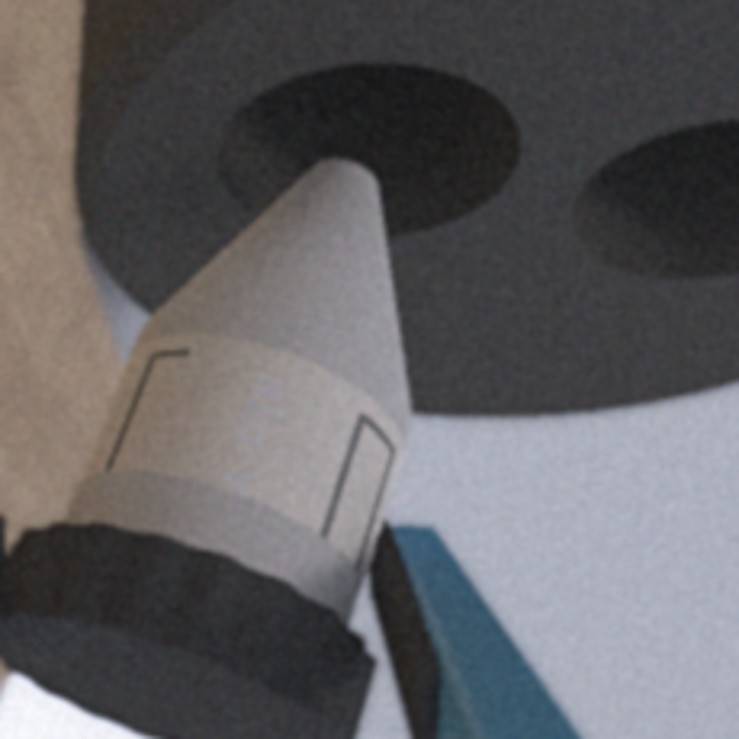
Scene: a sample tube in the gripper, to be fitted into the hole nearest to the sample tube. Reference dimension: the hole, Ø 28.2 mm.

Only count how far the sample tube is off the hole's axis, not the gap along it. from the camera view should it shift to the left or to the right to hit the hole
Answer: to the right
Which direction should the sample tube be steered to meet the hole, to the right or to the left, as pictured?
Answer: It should be steered to the right.
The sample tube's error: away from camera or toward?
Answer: Away from the camera.
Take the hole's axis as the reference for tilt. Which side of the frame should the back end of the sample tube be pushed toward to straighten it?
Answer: Right
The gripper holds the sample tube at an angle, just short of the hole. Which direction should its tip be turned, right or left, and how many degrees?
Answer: Left, 18.1 degrees
